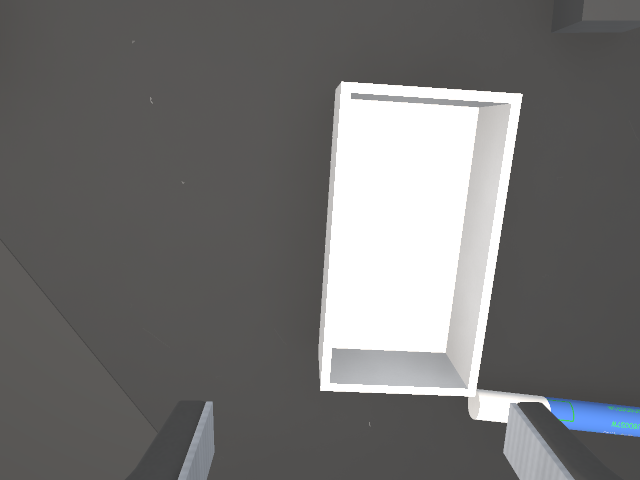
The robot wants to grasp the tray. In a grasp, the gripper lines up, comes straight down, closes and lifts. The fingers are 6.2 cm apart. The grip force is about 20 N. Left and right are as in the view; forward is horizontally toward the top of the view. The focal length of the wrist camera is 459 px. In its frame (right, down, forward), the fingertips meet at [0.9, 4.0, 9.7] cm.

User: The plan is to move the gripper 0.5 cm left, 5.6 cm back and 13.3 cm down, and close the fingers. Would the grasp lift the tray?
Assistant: No

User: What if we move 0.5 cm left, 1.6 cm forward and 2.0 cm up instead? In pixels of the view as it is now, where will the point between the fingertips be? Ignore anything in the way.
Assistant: [345, 419]

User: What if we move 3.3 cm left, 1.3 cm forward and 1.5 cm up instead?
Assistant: [182, 419]
